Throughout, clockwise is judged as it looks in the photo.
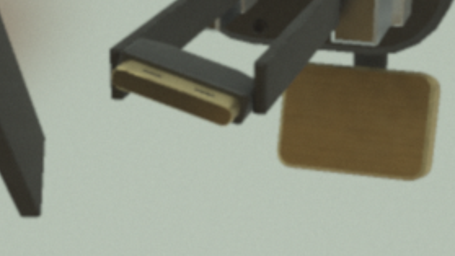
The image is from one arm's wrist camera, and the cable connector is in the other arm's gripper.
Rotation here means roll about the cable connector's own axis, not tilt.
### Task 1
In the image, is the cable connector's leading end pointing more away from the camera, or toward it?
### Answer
Toward
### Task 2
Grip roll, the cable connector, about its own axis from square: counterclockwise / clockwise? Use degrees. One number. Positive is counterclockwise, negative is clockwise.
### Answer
-15
